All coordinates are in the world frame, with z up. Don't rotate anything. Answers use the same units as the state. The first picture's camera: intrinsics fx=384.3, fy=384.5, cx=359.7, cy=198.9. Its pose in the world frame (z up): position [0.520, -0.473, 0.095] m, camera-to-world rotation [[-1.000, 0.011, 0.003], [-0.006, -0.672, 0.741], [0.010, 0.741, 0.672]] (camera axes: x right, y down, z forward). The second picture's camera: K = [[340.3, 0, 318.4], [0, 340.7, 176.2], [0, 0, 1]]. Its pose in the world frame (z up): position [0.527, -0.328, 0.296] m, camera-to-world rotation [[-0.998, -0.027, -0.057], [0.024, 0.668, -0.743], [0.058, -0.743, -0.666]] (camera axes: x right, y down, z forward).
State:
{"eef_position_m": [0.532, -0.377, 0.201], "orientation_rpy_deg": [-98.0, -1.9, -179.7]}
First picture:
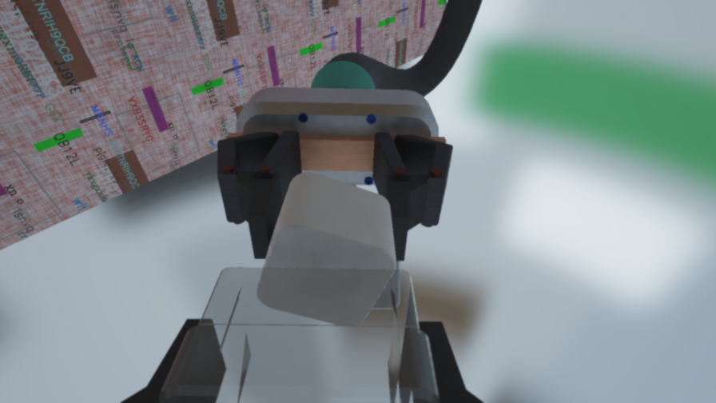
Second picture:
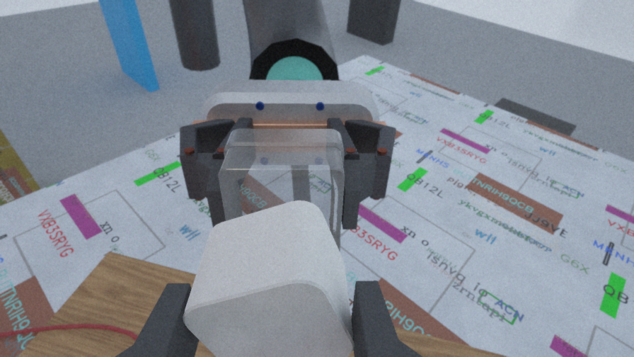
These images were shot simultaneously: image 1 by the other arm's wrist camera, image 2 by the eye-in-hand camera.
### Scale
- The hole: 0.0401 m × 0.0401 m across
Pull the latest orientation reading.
[-98.0, -1.9, -179.7]
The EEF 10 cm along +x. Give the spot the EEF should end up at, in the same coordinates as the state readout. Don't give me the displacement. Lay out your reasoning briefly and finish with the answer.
Now at [0.532, -0.377, 0.201]
Move by [0.100, 0.000, 0.000]
x: 0.532 + 0.100 = 0.632
y: -0.377 + 0.000 = -0.377
z: 0.201 + 0.000 = 0.201
Answer: [0.632, -0.377, 0.201]
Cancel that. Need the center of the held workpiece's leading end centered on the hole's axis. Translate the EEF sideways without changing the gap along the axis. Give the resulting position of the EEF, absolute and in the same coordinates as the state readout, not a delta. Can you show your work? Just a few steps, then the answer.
Now at [0.532, -0.377, 0.201]
Move by [0.000, 0.000, -0.003]
x: 0.532 + 0.000 = 0.532
y: -0.377 + 0.000 = -0.377
z: 0.201 - 0.003 = 0.198
Answer: [0.532, -0.377, 0.198]
